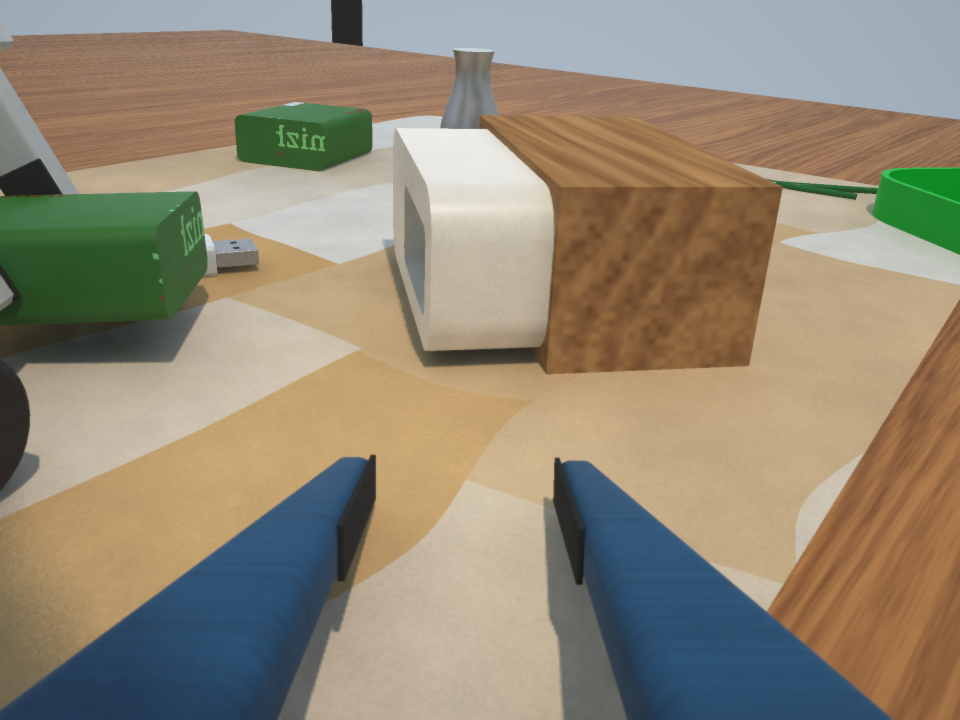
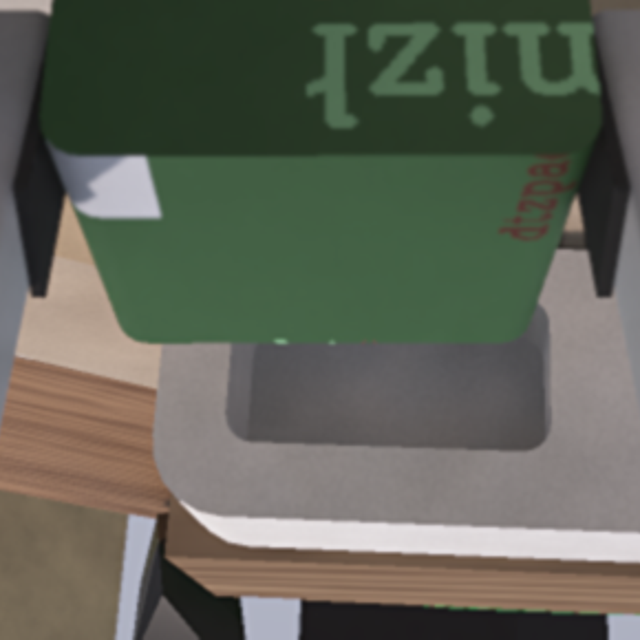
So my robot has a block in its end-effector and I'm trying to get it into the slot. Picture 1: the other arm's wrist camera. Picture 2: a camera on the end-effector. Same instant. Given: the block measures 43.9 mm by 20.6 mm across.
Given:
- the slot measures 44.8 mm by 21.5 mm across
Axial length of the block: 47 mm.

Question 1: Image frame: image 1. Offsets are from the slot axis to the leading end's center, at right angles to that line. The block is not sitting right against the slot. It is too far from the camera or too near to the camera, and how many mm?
Too near to the camera, by 4 mm.
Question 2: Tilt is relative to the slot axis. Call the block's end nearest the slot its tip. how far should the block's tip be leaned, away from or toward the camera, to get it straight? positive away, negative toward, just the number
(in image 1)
+5°
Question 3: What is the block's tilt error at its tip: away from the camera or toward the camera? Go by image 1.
The tip is off by 5° toward the camera.
